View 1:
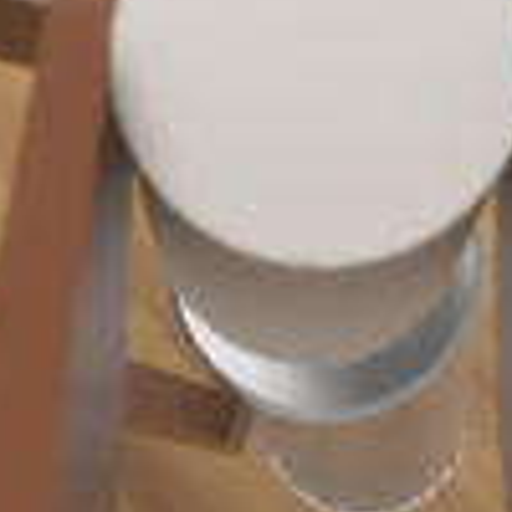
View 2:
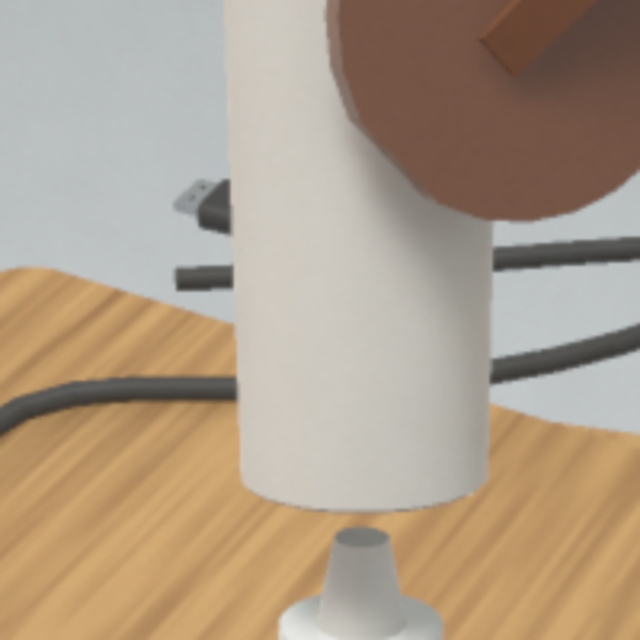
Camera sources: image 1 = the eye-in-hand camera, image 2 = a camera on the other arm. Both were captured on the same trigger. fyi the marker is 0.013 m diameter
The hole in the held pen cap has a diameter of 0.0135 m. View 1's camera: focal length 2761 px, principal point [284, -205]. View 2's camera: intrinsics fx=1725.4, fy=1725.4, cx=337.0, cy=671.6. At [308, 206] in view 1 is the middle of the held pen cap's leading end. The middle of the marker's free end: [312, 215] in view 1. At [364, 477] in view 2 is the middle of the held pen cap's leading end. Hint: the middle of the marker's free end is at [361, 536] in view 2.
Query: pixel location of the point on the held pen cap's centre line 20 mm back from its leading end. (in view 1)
[314, 137]

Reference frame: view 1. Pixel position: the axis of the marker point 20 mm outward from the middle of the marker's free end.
[294, 149]

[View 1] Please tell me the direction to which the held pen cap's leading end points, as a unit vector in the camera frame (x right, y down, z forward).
[0.00, 0.30, 0.95]

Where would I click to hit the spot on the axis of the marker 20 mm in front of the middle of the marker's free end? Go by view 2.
[363, 249]

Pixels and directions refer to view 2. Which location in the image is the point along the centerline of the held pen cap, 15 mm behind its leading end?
[362, 256]

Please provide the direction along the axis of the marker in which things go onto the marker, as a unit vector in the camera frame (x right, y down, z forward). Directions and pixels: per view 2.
[0.00, 0.90, 0.44]

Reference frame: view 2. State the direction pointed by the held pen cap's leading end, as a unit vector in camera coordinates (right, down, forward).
[0.01, 0.92, 0.39]

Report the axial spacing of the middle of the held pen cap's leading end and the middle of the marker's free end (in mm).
4.4 mm

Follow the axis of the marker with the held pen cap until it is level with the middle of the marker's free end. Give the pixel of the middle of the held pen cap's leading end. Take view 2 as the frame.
[364, 536]

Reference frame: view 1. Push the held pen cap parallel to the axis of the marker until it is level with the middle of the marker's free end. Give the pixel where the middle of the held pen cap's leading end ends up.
[312, 218]

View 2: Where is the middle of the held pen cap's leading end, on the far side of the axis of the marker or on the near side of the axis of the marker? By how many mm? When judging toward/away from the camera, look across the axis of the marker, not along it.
Far side, 0.1 mm

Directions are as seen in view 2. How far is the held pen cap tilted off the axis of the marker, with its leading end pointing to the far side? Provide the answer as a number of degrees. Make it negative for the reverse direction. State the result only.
-3

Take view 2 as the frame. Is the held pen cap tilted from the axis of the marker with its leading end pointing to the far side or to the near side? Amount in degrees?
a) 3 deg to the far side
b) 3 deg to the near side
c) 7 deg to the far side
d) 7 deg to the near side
b

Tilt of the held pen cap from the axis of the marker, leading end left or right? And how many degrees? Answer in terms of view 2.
Right, 1 deg
